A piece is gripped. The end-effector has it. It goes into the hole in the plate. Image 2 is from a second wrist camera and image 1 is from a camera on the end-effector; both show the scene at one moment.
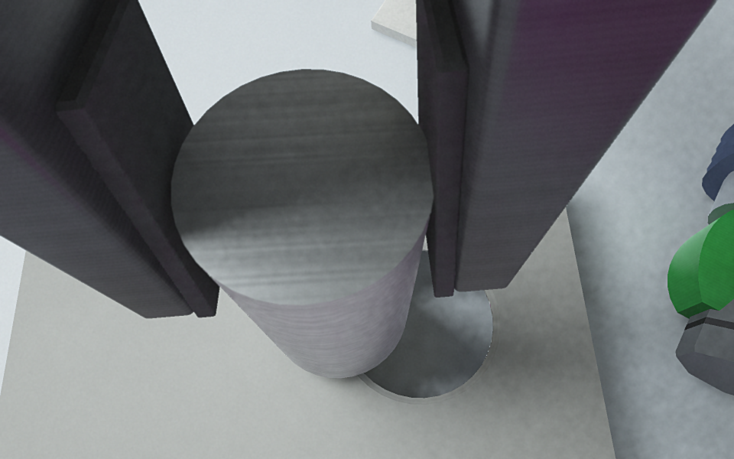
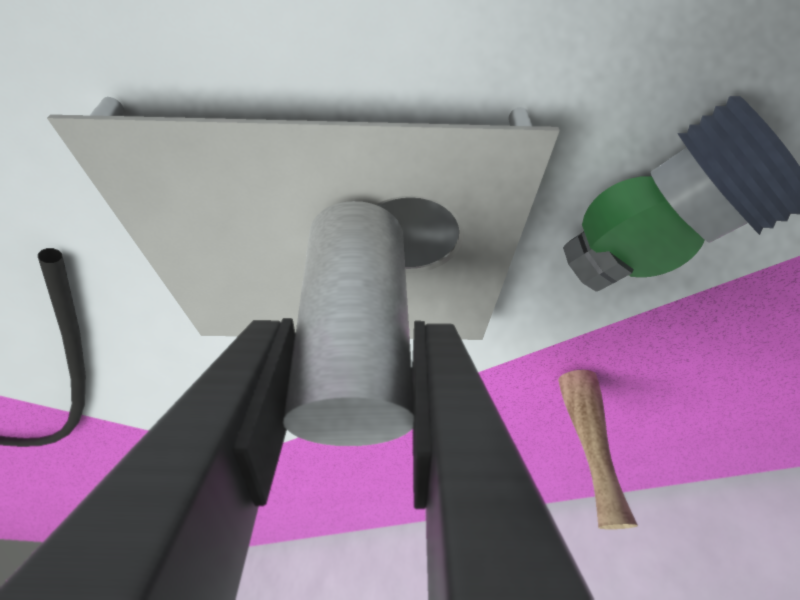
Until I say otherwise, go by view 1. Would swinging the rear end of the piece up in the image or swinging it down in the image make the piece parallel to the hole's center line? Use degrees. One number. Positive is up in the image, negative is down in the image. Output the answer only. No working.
-2
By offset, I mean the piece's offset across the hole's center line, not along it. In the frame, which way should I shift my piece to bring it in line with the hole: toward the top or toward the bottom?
bottom
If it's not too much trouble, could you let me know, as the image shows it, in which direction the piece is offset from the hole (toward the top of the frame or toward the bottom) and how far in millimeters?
Toward the top of the frame, 2 mm
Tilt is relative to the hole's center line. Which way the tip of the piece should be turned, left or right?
It should be turned to the right.
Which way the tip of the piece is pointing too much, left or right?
It points too much to the left.
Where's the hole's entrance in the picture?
(418,319)
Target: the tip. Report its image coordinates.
(338,307)
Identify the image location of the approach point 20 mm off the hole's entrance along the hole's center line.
(421,295)
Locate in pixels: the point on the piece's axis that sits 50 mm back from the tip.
(308,196)
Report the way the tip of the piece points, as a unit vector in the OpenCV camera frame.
[0.01, 0.38, 0.93]
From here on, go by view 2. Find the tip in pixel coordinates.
(356,238)
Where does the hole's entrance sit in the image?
(409,238)
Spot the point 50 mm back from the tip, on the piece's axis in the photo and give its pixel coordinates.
(351,403)
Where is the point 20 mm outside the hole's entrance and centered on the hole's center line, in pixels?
(410,291)
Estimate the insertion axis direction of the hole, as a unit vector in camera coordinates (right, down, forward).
[0.00, -0.81, 0.59]
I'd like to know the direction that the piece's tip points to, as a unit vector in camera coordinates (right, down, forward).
[-0.04, -0.79, 0.61]
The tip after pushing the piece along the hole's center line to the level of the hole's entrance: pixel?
(357,230)
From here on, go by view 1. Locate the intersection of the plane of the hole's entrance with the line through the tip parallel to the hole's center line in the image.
(340,310)
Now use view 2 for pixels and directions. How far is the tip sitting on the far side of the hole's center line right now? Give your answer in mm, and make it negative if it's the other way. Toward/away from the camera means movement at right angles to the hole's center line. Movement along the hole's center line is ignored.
-2
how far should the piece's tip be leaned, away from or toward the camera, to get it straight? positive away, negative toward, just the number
-2°
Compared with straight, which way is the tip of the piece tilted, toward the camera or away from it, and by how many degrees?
Away from the camera, 2°
